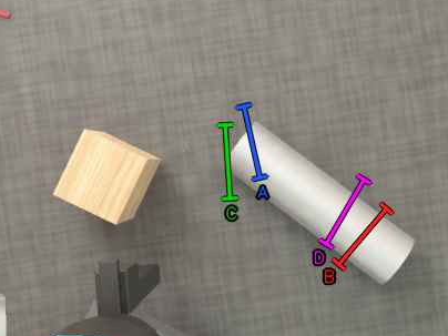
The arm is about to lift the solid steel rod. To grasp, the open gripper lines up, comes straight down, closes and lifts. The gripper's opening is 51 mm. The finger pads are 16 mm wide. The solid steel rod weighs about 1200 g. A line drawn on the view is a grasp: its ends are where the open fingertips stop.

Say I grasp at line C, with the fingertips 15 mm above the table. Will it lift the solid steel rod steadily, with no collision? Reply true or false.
false
